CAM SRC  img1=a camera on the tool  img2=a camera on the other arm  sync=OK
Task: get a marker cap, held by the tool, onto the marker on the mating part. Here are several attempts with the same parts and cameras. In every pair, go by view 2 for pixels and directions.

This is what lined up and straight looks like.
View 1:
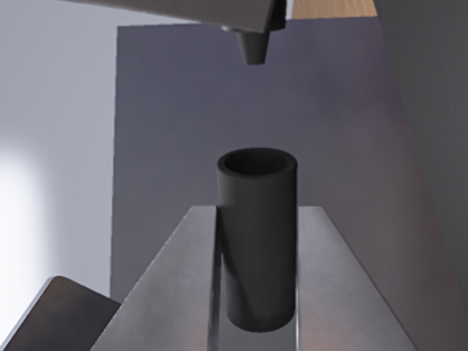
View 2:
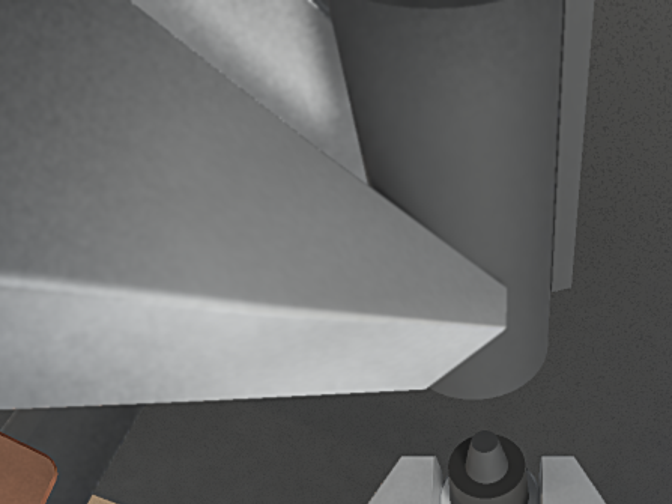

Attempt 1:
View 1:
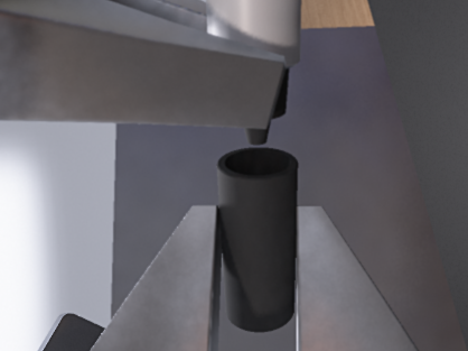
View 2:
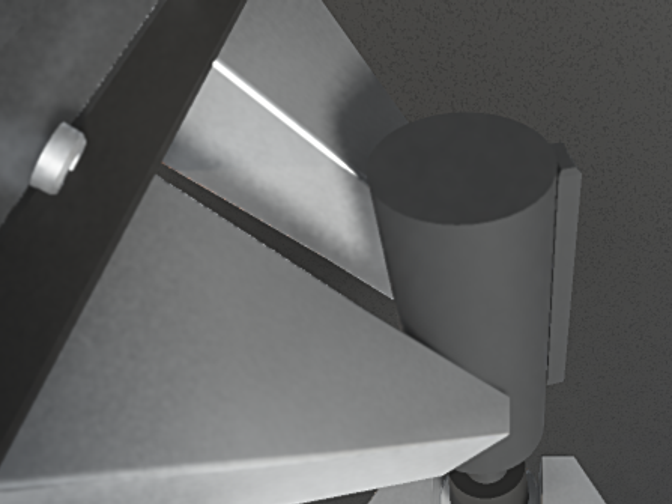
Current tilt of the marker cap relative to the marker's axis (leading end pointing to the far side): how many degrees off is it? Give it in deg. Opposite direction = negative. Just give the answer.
0

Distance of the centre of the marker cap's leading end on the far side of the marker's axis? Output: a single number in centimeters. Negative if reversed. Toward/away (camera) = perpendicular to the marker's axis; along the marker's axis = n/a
0.0

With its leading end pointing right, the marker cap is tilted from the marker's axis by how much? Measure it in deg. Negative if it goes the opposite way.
0
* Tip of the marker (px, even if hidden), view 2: x=484, y=441
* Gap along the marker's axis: 0.5 cm
